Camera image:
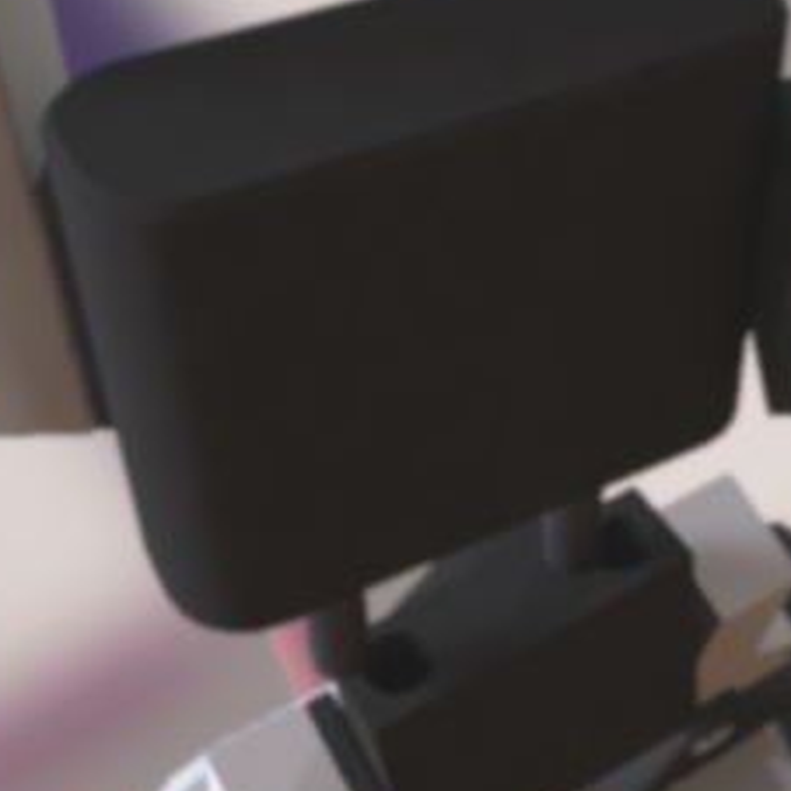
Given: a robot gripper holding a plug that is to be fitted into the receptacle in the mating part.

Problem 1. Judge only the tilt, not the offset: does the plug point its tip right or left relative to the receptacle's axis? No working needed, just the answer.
left
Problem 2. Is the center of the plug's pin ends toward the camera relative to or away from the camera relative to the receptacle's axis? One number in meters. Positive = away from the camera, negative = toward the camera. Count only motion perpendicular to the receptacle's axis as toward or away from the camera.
-0.0006
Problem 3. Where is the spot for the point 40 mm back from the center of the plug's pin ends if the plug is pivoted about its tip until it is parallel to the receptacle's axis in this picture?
[372, 176]
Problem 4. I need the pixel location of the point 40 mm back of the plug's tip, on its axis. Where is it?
[441, 151]
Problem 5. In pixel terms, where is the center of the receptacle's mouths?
[511, 600]
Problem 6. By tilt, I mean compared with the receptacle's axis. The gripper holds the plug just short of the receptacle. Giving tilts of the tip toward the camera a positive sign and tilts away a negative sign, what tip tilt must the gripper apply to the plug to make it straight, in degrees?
-2°
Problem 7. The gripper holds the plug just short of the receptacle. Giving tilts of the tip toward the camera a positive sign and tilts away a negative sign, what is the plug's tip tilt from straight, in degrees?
+2°
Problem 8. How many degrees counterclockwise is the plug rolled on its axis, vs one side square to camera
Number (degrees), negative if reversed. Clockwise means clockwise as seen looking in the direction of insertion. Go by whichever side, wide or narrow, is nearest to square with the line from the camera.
26
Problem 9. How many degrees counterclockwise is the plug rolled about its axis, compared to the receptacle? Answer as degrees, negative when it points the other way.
-1
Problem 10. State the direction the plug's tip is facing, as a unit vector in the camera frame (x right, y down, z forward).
[-0.02, 0.75, 0.66]
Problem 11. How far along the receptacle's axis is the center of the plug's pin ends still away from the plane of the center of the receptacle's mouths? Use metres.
0.0013 m
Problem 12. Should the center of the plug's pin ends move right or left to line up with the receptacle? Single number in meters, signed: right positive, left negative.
0.0037
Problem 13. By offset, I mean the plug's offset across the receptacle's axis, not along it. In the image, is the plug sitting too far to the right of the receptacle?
No
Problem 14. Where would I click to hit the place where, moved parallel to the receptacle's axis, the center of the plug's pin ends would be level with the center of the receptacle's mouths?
[463, 616]
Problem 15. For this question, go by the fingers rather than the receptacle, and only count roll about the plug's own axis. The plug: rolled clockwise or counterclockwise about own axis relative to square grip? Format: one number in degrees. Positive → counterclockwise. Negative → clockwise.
28
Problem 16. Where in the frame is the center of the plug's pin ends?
[461, 606]
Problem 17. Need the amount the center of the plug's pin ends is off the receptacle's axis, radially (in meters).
0.0038 m
